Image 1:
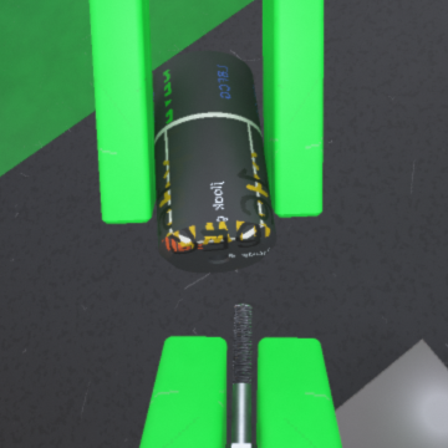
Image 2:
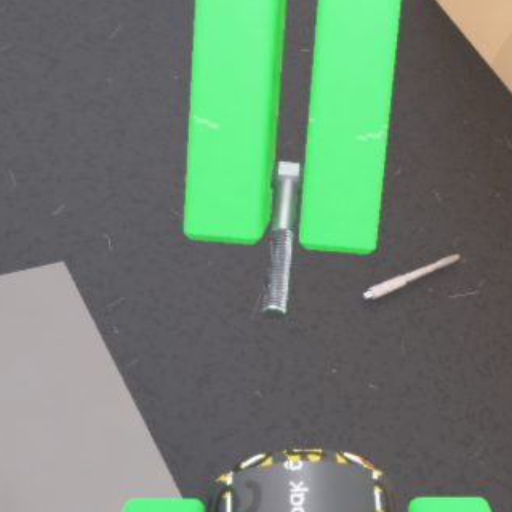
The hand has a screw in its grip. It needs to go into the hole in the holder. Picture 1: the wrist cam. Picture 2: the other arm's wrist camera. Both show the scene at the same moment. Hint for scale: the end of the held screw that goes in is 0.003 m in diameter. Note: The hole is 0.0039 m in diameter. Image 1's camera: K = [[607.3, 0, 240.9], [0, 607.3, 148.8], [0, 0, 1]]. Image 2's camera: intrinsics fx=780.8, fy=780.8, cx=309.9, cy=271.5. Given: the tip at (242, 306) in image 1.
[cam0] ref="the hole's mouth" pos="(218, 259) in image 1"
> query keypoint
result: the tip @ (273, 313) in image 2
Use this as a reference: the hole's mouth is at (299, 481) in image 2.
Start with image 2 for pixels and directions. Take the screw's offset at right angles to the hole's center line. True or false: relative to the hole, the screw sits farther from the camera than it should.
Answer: False
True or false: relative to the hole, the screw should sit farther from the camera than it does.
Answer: True
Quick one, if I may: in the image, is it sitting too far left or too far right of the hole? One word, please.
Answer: left
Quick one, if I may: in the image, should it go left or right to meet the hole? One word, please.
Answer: right
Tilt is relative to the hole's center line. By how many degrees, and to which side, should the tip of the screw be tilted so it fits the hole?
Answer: 7° to the right
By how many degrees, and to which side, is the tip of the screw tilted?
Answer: 7° to the left
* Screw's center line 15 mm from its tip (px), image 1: (241, 405)
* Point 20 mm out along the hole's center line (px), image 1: (228, 363)
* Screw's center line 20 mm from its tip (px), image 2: (287, 187)
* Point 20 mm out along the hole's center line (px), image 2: (293, 345)
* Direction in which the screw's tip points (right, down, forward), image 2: [-0.07, 0.82, -0.56]
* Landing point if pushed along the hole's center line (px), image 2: (276, 429)
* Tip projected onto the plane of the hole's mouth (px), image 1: (233, 222)
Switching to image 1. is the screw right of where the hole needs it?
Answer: yes
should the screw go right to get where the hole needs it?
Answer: no
